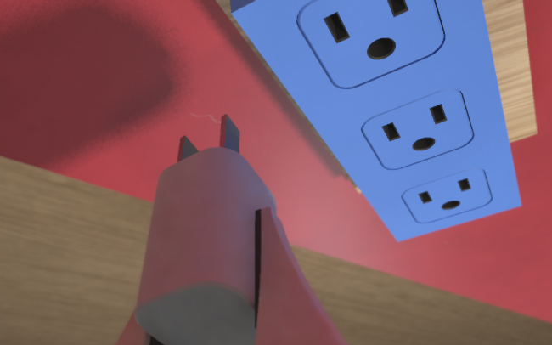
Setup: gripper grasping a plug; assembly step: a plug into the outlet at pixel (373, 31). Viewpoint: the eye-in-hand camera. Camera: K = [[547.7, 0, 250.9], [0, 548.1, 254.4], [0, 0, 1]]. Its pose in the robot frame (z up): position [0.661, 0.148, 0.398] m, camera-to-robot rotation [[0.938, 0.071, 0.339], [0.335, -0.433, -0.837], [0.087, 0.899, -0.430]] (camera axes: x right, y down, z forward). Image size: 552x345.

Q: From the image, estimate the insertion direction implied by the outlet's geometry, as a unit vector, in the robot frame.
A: [0.00, 0.00, -1.00]
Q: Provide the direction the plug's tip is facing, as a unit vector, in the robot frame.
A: [0.17, -0.22, -0.96]
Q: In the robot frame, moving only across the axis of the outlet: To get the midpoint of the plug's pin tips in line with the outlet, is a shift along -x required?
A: no
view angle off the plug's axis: 38°
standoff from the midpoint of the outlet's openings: 3 mm
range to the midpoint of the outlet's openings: 12.9 cm
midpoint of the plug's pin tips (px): (221, 147)
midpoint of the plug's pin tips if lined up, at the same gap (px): (375, 40)
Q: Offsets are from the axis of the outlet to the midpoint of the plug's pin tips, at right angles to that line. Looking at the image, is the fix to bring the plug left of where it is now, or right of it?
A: The fix is to bring it right.
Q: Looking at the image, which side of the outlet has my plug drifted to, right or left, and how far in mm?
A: Left, 39 mm
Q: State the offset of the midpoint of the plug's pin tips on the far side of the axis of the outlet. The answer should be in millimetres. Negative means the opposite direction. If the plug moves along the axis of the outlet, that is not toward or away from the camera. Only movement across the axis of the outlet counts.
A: +27
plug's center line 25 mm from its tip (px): (216, 214)
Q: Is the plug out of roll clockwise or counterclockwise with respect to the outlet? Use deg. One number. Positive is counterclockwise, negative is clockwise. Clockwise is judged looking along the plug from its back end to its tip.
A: +2
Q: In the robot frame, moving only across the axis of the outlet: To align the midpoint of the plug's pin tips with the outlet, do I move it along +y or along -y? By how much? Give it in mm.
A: 43 mm +y
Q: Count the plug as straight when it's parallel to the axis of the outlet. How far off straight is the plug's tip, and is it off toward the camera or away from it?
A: 16°, away from the camera
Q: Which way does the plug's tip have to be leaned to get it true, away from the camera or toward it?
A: Toward
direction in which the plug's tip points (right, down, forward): [0.01, -0.76, 0.65]
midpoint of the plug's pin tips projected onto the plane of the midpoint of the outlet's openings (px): (220, 139)
